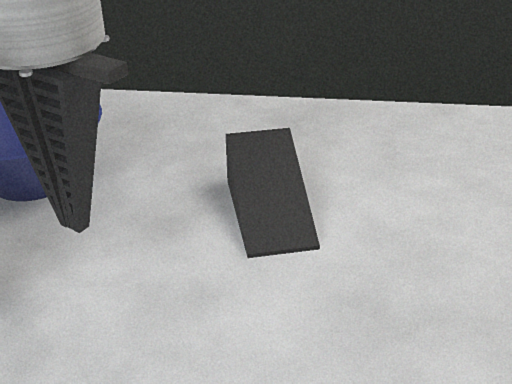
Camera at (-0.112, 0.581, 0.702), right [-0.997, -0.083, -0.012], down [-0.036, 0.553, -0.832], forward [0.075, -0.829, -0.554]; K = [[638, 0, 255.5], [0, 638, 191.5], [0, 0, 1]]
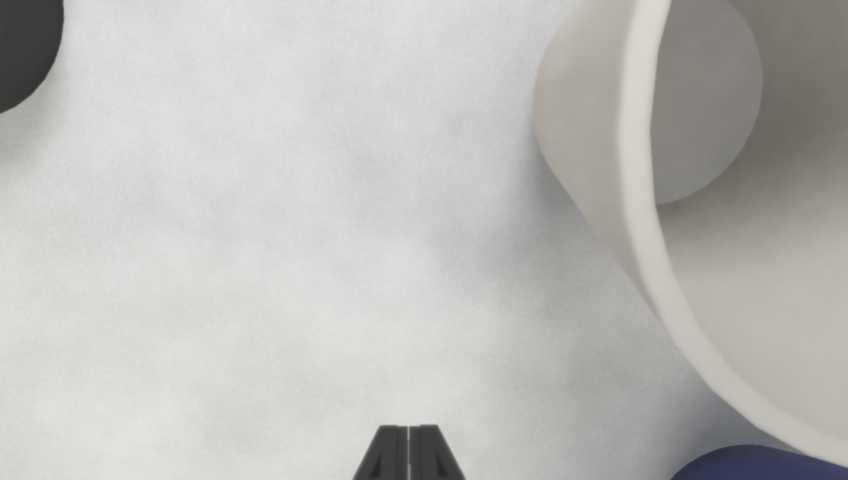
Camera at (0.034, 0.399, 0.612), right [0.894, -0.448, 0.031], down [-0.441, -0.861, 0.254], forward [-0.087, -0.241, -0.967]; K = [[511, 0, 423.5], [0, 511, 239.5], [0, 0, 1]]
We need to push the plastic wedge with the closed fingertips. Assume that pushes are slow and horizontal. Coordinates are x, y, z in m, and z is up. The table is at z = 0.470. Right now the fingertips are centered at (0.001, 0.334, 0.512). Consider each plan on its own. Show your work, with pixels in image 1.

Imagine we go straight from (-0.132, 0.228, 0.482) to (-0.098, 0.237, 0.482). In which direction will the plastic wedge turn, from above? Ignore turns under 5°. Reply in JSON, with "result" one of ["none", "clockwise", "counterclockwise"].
Center of mass: (266, 186)
Path: (335, 174) to (283, 180)
Looking along the push, its line passes 0.006 m right of the center of mass.
Pushing on the right turns it counterclockwise.
Answer: {"result": "counterclockwise"}

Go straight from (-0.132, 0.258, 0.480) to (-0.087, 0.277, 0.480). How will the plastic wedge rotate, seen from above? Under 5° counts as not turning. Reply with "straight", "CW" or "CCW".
Center of mass: (266, 186)
Path: (337, 203) to (260, 218)
Looking along the push, its line passes 0.028 m left of the center of mass.
Pushing on the left turns it clockwise.
Answer: CW

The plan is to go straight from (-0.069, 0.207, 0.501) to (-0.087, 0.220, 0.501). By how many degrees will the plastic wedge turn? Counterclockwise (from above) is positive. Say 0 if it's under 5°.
Center of mass: (266, 186)
Path: (241, 129) to (268, 140)
Looking along the push, its line passes 0.021 m left of the center of mass.
Pushing on the left turns it clockwise.
Answer: -12

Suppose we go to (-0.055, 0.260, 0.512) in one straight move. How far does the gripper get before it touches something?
Path of the gripper's tip: (75, 225) to (209, 154)
Height above the table: 0.042 m to 0.042 m
Nothing is in the way.
Answer: All the way

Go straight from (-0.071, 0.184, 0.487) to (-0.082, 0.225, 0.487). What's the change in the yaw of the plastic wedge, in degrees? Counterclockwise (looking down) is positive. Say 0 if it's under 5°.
Center of mass: (266, 186)
Path: (248, 132) to (259, 162)
The line of the push goes through the center of mass.
That leaves almost no lever to turn it.
Answer: 0
